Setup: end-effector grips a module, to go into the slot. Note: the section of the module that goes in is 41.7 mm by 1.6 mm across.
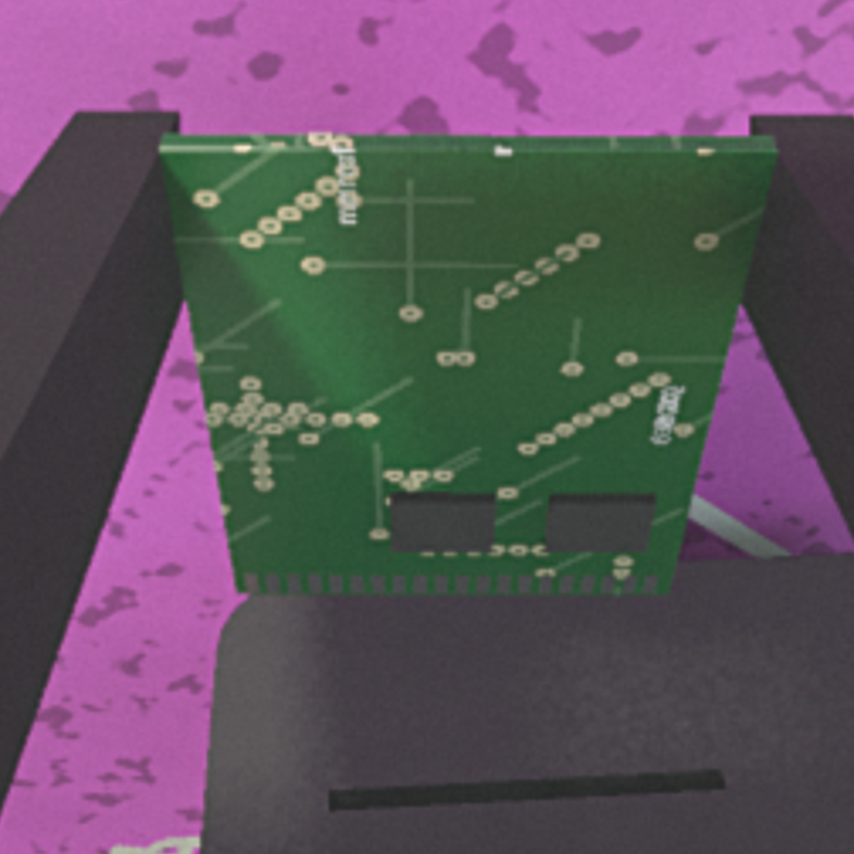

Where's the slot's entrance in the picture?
(527, 789)

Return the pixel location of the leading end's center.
(452, 587)

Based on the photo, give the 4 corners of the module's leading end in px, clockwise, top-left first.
(239, 579), (664, 580), (666, 595), (238, 595)

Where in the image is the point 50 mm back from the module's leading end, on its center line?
(465, 255)

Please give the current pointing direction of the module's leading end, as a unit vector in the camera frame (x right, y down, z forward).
[-0.01, 0.74, 0.67]

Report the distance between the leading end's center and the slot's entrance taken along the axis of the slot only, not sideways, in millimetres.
30.0 mm

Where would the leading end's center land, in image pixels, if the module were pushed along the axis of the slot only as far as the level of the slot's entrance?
(454, 744)

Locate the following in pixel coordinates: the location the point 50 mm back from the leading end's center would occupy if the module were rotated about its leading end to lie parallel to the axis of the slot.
(447, 210)

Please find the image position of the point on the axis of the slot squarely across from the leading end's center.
(535, 634)

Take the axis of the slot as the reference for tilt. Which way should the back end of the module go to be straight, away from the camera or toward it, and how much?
Away from the camera, 5 degrees.

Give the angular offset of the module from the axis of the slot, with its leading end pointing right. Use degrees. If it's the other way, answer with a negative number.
-2

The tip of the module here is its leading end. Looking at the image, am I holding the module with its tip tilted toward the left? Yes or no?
Yes

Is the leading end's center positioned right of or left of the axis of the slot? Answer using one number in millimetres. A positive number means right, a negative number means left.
-8.0

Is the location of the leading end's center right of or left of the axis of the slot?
Left

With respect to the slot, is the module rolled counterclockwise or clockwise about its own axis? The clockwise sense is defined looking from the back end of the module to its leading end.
Clockwise

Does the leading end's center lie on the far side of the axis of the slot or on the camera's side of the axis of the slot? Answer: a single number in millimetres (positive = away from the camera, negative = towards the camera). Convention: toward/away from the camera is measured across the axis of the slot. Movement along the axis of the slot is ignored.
4.6

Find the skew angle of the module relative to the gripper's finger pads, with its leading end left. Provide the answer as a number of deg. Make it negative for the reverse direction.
0
